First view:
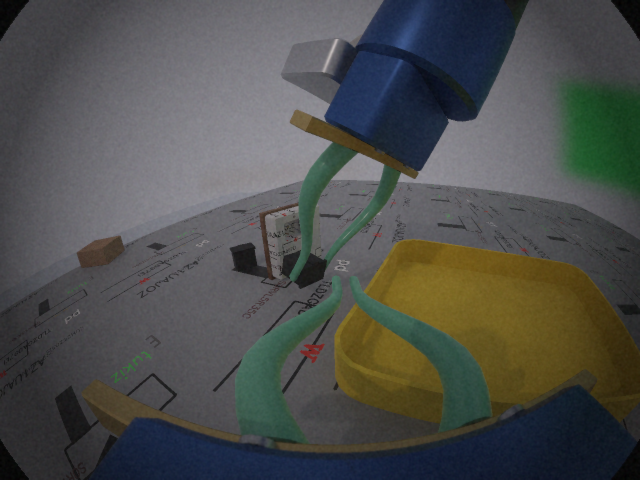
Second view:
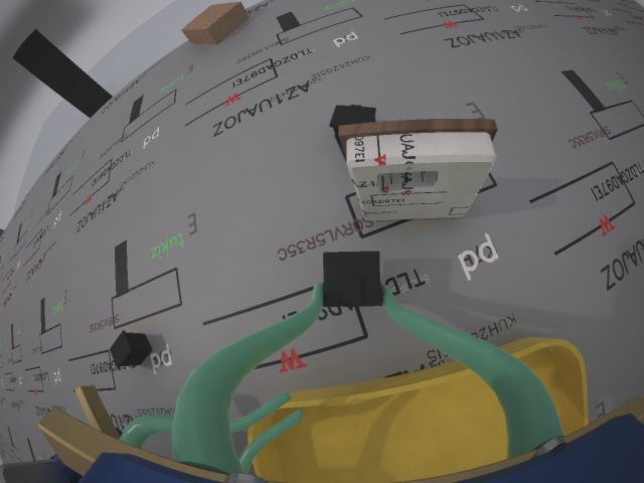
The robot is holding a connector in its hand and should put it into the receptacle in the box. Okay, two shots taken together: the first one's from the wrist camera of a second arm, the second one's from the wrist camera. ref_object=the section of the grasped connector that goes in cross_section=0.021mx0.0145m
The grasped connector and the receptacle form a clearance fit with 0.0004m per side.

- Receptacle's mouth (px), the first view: (295, 229)
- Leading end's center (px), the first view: (293, 261)
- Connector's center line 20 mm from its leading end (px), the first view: (314, 274)
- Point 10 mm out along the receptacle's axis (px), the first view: (303, 231)
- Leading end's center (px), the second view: (351, 252)
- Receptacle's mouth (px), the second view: (407, 182)
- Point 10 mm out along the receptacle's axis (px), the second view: (410, 207)
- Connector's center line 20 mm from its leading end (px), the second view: (352, 303)
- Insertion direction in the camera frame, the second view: [0.04, -0.96, 0.28]
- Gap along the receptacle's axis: 22.0 mm
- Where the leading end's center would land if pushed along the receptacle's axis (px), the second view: (351, 200)
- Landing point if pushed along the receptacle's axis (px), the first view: (274, 253)

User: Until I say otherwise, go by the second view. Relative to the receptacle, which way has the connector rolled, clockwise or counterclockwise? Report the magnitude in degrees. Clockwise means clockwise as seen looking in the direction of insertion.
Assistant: Clockwise, 7°

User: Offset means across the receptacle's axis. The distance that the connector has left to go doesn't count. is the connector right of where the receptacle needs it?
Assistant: no

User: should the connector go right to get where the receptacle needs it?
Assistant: yes

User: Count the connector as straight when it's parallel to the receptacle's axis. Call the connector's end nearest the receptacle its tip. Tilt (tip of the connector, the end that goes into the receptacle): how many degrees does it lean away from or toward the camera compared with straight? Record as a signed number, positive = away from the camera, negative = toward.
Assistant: -10°

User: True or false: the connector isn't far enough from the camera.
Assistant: False

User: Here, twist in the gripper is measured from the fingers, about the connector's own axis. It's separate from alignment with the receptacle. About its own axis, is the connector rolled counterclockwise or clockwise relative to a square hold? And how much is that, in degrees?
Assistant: Counterclockwise, 7°

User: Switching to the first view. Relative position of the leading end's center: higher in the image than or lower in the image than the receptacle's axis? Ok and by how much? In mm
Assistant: Lower, 23.4 mm

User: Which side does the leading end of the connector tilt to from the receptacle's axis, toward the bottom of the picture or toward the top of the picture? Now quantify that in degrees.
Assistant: Up, 9°

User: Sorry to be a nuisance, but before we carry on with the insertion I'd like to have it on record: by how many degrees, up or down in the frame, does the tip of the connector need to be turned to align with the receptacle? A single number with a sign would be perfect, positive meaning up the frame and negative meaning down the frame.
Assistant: -9°
